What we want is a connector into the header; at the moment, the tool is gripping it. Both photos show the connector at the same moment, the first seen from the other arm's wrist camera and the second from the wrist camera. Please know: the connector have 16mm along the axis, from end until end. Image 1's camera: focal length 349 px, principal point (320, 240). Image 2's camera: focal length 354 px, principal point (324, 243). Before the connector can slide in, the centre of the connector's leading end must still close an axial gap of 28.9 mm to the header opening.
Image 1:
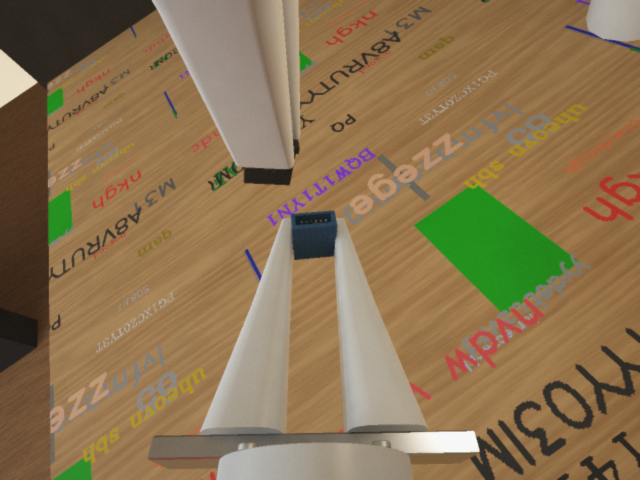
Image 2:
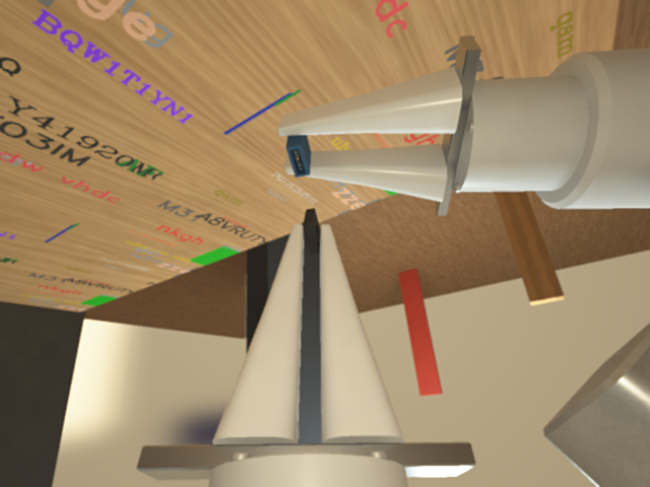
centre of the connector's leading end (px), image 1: (266, 180)
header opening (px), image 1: (313, 218)
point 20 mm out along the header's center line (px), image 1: (314, 184)
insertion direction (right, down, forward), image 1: [-0.02, 0.58, 0.81]
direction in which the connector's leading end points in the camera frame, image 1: [-0.21, 0.61, 0.77]
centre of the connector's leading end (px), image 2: (313, 221)
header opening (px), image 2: (298, 162)
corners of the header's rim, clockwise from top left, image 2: (289, 150), (299, 148), (306, 173), (297, 175)
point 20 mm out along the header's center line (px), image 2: (295, 185)
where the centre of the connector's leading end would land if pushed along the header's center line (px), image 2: (315, 185)
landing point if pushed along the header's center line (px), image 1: (274, 232)
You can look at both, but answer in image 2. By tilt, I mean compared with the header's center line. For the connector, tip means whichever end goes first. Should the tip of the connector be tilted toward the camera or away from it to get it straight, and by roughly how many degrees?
Toward the camera, 10.1°
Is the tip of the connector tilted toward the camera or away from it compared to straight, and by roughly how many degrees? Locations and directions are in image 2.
Away from the camera, 10.1°
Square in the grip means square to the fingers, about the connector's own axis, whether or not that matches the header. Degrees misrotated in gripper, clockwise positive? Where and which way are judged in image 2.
-14.0°
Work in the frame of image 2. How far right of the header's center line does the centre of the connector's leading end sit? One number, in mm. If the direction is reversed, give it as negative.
9.7
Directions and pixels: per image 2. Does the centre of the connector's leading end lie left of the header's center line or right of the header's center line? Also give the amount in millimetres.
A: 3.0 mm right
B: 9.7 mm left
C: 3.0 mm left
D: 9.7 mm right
D
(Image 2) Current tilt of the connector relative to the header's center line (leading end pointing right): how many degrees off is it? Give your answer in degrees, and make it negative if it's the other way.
4.4
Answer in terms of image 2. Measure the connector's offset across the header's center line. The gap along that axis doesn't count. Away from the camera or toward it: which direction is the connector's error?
Away from the camera.
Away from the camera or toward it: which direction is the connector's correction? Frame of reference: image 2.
Toward the camera.
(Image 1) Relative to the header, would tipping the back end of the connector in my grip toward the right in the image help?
No
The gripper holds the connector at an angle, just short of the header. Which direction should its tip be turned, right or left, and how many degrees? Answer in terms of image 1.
Right, 10.8 degrees
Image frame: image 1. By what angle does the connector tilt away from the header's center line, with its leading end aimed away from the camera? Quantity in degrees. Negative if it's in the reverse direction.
-1.7
